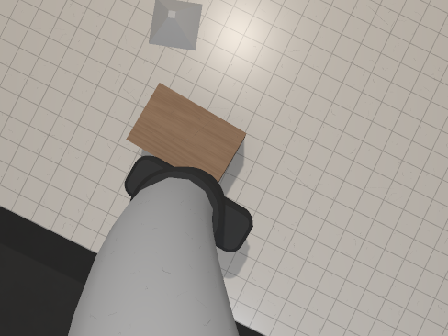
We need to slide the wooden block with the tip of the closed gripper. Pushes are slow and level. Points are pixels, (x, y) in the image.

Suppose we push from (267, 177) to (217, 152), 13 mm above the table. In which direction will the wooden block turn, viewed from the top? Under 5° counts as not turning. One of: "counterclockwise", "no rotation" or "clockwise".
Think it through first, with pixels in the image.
In the image, it goes mostly left.
The center of mass is at (190, 138).
The push's line passes through the center of mass.
Pushing left, through the center of mass, slides it with almost no turn.
Answer: no rotation
